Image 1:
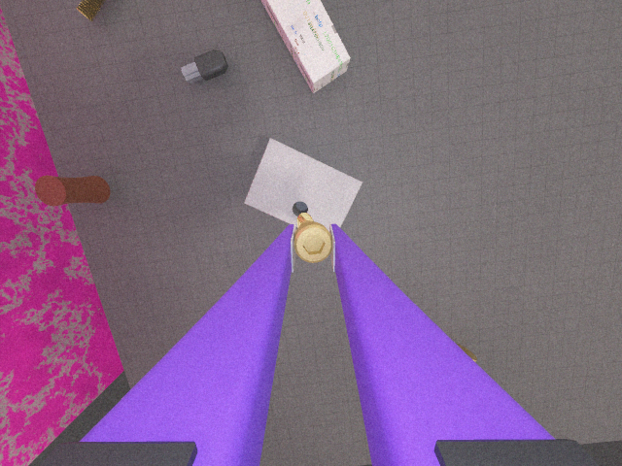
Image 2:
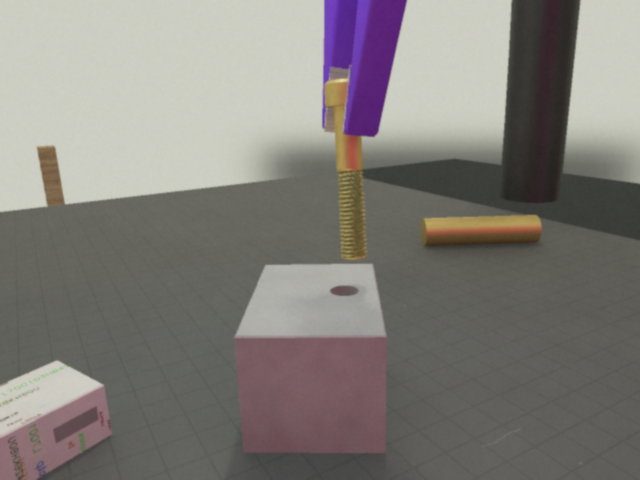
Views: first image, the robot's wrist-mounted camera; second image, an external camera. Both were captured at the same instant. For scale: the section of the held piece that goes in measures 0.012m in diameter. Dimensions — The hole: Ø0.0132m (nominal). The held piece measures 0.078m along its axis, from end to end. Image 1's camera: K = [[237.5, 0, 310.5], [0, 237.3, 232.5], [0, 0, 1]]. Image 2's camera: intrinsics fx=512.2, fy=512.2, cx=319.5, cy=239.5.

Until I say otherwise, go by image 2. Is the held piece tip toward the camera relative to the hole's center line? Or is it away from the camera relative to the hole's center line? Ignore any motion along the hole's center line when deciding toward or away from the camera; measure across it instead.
Away

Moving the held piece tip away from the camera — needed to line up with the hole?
No

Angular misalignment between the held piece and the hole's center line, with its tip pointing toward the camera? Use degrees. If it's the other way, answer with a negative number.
4.6

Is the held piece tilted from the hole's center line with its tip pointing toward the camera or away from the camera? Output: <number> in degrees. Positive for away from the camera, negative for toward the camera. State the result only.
-4.6

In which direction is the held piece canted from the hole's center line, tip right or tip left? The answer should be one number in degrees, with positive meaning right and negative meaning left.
2.2

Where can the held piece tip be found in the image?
(354,257)

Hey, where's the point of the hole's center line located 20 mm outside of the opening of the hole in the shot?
(343,248)

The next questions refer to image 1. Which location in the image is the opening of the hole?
(300,209)

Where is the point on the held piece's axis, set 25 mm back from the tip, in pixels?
(306,225)

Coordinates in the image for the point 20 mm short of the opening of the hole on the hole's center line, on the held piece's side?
(298,211)

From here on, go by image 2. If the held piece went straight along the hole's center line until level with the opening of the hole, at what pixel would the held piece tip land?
(354,285)

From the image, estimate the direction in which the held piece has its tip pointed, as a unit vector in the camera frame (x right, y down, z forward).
[0.06, 0.98, 0.20]

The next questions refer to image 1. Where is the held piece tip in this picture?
(304,219)

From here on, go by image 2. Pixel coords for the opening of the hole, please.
(344,290)

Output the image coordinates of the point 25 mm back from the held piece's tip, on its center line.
(351,203)

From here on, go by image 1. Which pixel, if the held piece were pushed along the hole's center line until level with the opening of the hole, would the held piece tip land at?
(304,217)

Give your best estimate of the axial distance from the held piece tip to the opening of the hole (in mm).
13.9

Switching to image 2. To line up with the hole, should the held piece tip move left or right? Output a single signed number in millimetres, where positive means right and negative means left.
-4.7

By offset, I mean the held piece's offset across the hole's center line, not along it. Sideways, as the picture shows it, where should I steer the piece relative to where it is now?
Further left

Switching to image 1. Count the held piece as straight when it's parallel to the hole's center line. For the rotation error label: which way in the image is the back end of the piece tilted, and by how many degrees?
Right, 5.1°

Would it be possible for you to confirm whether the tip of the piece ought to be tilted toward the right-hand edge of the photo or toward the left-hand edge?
It ought to be tilted toward the right-hand edge.

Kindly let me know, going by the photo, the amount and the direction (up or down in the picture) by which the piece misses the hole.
Down, 7.1 mm

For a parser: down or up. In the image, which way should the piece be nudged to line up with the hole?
up

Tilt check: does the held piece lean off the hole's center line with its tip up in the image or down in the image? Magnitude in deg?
0.0°
